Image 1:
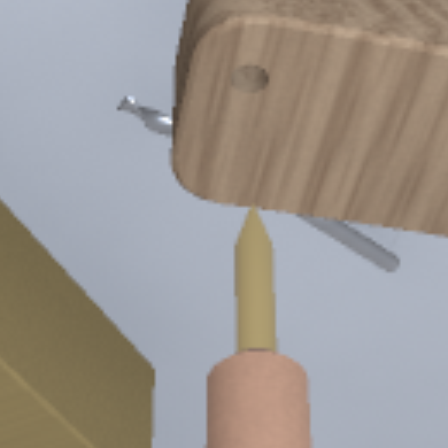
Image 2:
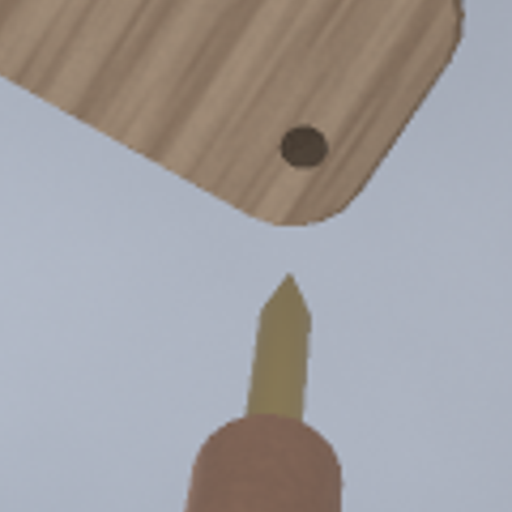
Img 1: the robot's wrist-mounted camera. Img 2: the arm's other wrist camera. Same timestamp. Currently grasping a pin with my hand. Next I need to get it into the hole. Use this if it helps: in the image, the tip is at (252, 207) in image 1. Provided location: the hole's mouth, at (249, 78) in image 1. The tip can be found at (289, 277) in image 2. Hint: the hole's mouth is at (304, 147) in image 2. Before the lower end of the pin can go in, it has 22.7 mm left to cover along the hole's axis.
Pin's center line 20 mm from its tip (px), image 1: (256, 349)
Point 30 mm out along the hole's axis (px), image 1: (254, 255)
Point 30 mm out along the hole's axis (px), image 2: (283, 329)
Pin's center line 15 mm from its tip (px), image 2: (276, 392)
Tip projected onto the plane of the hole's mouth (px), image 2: (304, 147)
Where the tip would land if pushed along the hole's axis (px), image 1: (249, 79)
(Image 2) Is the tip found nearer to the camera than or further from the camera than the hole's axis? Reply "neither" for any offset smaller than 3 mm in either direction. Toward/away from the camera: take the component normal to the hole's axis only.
neither
